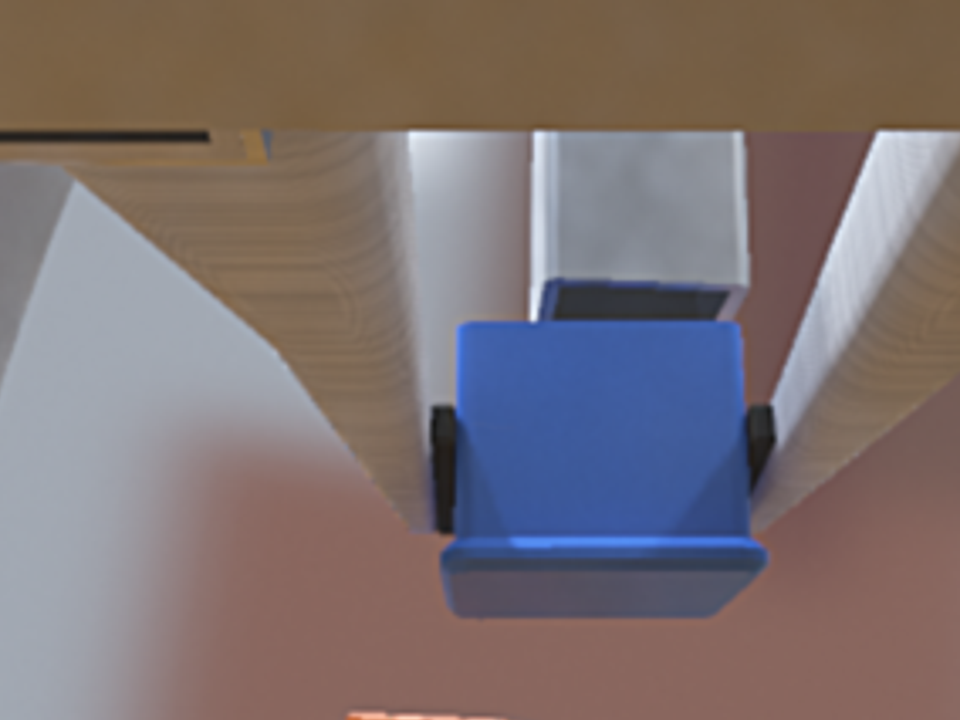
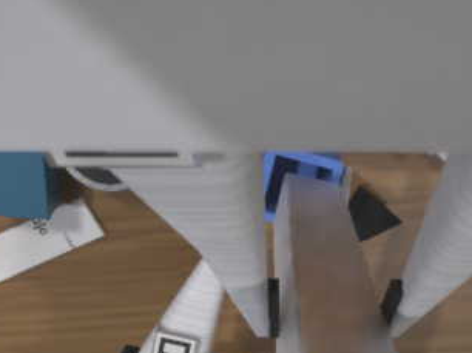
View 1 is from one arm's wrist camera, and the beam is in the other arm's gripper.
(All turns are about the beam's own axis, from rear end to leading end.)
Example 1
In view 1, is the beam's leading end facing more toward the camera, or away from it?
Toward
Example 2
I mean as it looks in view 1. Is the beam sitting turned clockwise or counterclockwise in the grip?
Counterclockwise
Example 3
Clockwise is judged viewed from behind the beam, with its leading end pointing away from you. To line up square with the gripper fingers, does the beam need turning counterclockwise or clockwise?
Counterclockwise
